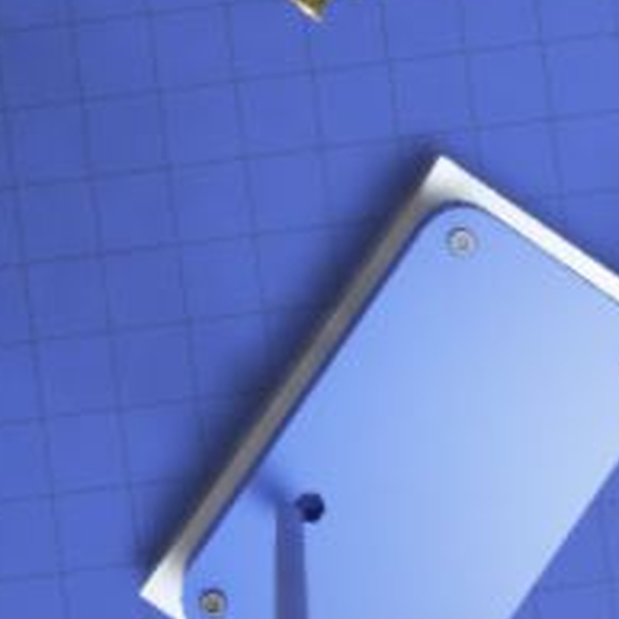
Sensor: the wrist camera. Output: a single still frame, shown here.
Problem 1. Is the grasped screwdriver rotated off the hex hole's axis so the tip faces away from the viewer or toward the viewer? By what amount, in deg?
0.0°
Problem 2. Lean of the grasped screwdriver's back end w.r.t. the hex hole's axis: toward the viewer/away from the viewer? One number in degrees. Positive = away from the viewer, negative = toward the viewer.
0.0
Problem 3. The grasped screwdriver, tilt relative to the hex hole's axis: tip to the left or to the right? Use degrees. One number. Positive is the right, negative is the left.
0.0
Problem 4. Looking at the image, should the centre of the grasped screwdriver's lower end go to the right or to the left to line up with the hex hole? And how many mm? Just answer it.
right, 3 mm
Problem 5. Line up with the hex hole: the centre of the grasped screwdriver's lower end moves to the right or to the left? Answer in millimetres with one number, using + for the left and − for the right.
-3
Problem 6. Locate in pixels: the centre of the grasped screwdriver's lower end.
(289, 518)
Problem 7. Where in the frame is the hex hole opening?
(309, 507)
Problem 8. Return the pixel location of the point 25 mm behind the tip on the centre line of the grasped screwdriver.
(291, 590)
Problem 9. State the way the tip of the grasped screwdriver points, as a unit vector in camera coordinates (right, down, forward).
[-0.01, 0.01, 1.00]
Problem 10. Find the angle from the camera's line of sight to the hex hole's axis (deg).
20.0°
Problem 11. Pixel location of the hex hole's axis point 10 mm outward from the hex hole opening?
(311, 533)
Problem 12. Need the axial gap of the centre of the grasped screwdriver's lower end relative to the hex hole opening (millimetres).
3 mm
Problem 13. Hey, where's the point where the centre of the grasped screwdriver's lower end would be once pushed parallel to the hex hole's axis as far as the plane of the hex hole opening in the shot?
(289, 510)
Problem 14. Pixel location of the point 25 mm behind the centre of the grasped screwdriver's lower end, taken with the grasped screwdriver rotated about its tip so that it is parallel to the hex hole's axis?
(291, 590)
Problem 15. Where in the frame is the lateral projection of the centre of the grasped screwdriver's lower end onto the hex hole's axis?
(309, 515)
